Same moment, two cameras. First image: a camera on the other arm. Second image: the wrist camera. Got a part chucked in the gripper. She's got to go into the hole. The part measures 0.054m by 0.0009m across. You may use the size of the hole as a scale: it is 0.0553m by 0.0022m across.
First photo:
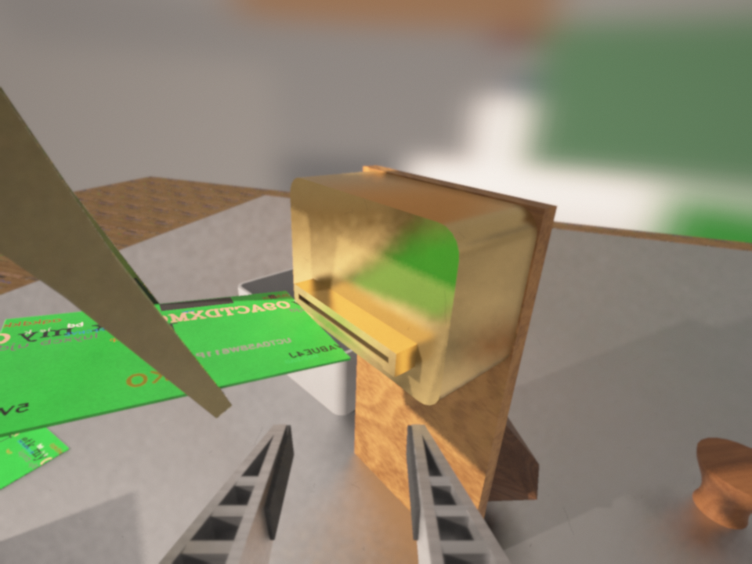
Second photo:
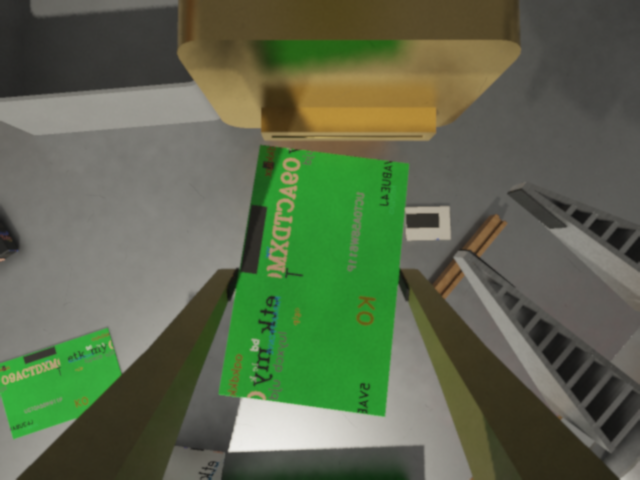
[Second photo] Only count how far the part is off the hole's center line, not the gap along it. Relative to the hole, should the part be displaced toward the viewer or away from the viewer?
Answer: Away from the viewer
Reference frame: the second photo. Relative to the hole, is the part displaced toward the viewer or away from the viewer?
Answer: Toward the viewer
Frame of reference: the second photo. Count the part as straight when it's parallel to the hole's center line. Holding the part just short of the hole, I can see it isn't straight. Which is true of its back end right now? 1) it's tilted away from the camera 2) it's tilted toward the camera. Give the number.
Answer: 2
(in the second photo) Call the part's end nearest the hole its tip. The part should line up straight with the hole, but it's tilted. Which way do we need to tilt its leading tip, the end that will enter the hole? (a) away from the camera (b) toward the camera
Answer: b
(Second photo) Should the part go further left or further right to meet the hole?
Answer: right
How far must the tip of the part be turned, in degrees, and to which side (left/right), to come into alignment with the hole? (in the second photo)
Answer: 7 degrees, left
